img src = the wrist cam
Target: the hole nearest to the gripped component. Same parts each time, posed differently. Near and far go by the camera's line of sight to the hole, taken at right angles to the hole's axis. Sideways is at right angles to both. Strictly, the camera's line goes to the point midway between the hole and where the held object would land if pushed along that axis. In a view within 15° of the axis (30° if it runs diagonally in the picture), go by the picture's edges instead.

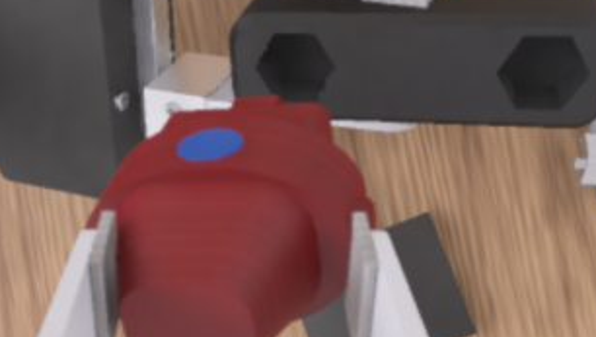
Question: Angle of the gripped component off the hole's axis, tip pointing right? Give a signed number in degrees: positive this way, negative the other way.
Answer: -3
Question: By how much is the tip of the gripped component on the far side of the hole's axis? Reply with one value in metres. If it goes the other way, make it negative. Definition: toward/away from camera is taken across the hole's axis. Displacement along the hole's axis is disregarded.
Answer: 0.002
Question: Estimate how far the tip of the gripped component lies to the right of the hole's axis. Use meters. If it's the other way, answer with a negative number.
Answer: -0.001
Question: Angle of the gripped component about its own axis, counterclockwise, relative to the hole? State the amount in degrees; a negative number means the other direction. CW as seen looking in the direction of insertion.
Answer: 4
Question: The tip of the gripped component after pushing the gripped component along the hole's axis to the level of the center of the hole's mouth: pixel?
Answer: (289, 74)

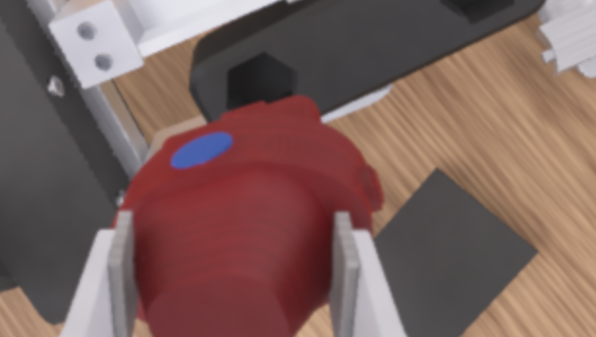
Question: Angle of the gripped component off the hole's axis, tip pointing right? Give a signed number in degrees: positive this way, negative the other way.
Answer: 6
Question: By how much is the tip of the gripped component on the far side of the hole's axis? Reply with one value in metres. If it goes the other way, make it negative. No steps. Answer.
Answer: -0.001
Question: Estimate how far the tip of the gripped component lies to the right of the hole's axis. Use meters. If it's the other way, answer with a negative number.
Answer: -0.002
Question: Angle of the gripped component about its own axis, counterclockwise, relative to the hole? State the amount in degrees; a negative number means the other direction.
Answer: -6
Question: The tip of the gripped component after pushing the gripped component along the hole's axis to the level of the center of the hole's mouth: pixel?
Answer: (254, 85)

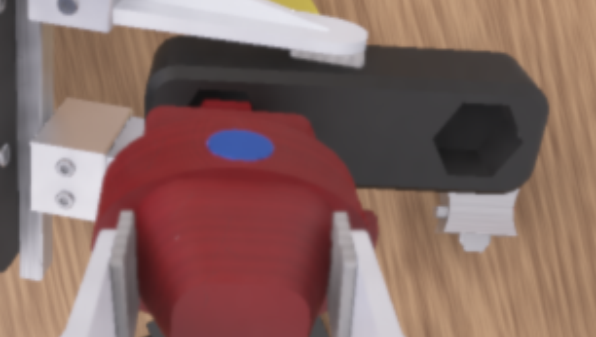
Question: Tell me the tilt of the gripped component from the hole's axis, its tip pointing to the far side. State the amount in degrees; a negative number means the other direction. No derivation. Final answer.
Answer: -1
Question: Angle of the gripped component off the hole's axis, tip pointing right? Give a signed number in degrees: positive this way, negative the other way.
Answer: -3
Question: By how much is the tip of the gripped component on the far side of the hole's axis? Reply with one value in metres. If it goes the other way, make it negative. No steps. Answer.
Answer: 0.000
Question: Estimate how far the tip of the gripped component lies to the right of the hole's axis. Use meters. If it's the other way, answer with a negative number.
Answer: 0.001
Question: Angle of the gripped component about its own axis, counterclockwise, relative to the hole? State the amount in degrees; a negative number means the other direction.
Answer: -2
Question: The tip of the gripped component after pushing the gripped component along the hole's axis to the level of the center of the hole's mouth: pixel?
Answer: (223, 128)

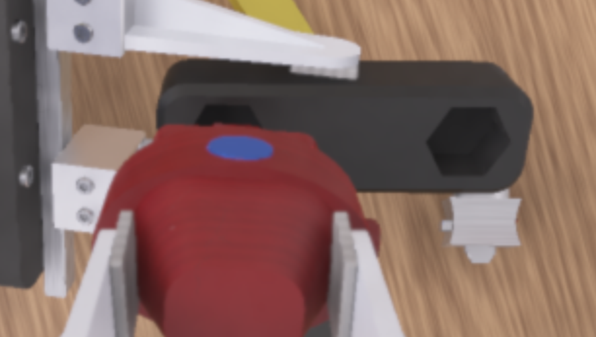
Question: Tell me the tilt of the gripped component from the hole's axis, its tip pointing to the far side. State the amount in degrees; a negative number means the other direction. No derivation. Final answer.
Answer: 2
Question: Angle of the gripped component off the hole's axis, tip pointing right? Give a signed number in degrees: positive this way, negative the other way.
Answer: 0
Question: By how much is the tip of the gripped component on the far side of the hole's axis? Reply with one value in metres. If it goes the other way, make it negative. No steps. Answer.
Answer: -0.001
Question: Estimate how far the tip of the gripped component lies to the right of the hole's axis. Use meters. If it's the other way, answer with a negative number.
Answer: 0.001
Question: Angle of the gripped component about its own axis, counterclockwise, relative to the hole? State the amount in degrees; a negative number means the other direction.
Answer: -4
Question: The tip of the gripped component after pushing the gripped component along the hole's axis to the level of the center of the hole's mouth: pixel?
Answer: (233, 134)
